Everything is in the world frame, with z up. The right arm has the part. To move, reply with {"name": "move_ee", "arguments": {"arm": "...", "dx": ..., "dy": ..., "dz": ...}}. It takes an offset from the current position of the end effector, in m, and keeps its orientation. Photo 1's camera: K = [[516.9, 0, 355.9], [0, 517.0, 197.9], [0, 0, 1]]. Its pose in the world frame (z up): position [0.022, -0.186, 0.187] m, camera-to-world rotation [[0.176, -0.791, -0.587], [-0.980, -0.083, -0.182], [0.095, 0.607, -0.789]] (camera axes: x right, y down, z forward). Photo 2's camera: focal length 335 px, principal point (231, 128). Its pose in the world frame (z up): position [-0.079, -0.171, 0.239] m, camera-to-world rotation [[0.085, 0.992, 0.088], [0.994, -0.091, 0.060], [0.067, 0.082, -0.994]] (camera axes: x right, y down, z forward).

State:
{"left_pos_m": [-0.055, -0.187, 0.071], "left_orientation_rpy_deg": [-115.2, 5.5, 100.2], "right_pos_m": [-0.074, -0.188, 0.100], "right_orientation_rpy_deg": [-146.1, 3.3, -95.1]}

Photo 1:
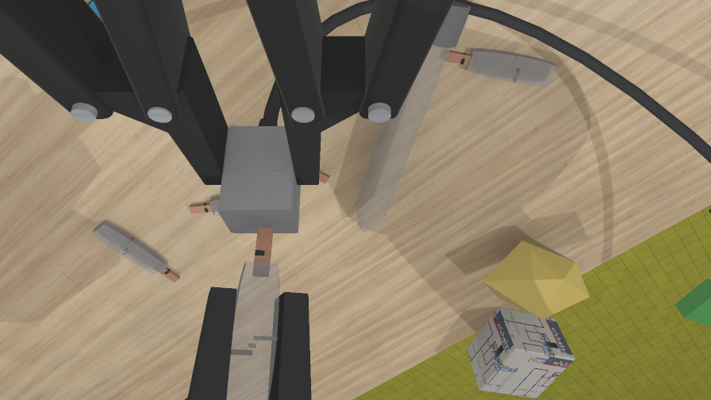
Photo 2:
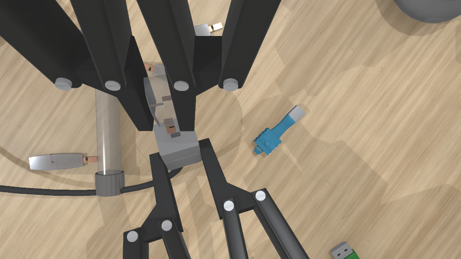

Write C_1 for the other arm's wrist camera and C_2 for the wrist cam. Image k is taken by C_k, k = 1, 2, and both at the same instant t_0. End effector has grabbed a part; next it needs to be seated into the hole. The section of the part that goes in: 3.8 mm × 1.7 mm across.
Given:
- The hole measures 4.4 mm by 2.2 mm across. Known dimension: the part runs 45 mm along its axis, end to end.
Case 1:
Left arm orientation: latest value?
[-115.2, 5.5, 100.2]
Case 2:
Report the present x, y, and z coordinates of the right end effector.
[-0.074, -0.188, 0.100]
